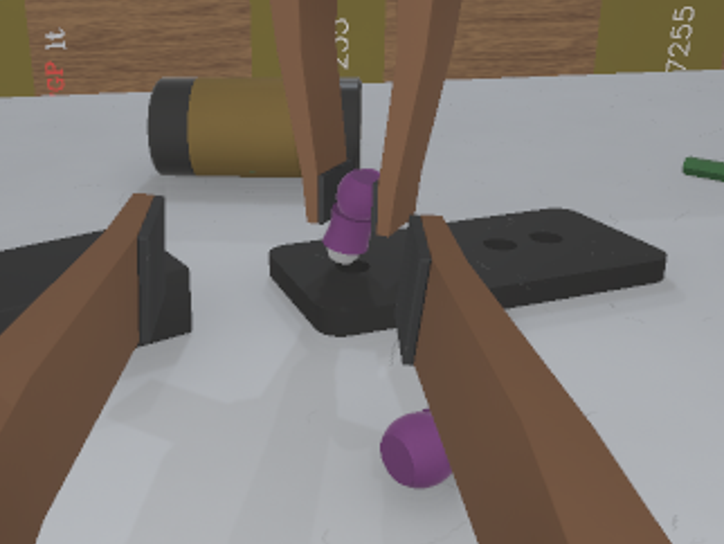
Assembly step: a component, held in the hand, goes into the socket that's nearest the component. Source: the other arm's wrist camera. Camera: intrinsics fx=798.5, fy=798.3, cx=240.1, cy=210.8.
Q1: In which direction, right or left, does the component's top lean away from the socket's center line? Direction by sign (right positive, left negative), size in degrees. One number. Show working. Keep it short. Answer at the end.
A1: Tip at (340, 256)
30 mm back along its center line: (363, 186)
If it were straight, that would be at (341, 178)
The difference has a component of 22.3 px right
At about 2.85 px/mm, that's 22.3 / 2.85 = 7.8 mm
Its top leans asin(7.8 / 30) = 15° that way, so its tip points left
Answer: 15
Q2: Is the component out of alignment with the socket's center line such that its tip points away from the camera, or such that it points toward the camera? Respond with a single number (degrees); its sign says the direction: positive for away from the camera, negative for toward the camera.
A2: 9
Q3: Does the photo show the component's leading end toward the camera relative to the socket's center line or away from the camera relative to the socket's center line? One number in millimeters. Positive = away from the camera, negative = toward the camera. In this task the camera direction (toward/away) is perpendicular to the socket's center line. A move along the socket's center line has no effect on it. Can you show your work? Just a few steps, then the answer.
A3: Tip at (340, 256), socket at (352, 266)
Gap along the axis ≈ 3.2 mm
Pushed straight in, it lands at (340, 264)
Its miss has a component of 1.3 px away from the camera
Scale that way ≈ 1.04 px/mm
Offset = 1.3 / 1.04 = 1.2 mm
Answer: 1.2
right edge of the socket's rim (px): (369, 266)
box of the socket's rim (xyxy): [335, 259, 369, 272]
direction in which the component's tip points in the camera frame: [-0.21, 0.85, 0.49]
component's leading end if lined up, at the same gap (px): (352, 258)
